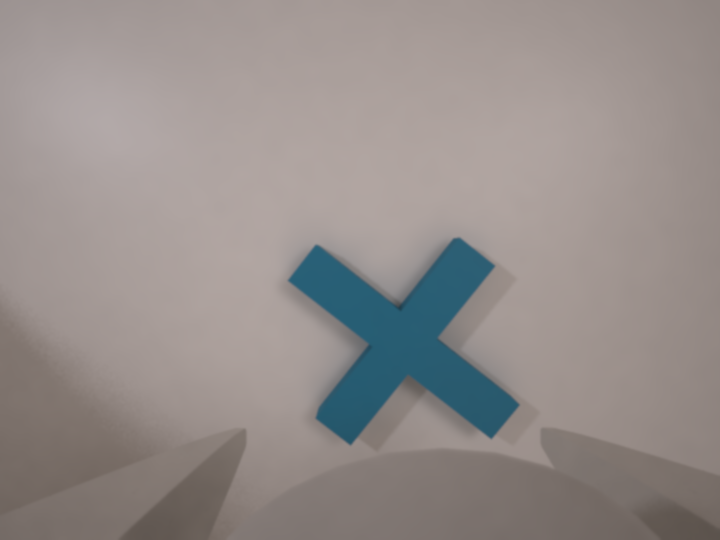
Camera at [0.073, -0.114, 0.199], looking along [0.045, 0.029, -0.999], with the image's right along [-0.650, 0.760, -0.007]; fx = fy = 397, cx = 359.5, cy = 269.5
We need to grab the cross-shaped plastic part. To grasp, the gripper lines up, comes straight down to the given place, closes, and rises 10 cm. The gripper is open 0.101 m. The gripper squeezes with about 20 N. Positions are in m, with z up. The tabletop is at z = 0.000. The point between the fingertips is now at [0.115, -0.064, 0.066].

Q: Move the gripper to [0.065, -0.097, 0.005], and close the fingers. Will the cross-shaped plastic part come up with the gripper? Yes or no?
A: No

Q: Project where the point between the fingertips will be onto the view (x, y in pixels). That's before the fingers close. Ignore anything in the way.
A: [399, 259]

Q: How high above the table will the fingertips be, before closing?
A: 0.005 m
